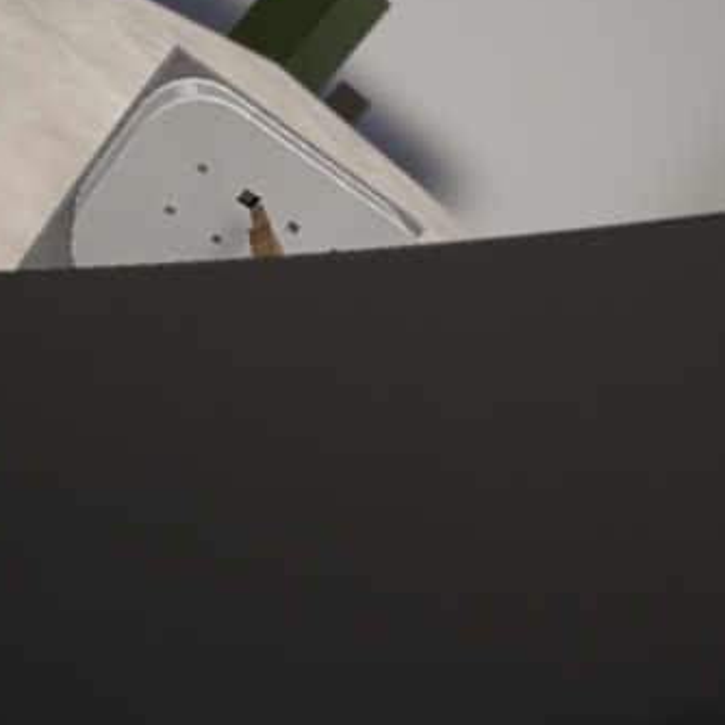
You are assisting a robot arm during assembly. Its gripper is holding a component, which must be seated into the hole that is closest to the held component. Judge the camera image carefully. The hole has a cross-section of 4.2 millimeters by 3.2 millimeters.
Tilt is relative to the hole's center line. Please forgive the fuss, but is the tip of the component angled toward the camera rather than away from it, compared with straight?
No
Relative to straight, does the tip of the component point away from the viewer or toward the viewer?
away
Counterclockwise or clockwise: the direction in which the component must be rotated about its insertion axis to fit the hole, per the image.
counterclockwise
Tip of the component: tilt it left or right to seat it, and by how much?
Left by 5°
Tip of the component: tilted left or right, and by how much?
Right by 5°
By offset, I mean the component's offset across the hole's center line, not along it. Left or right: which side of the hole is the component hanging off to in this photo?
right
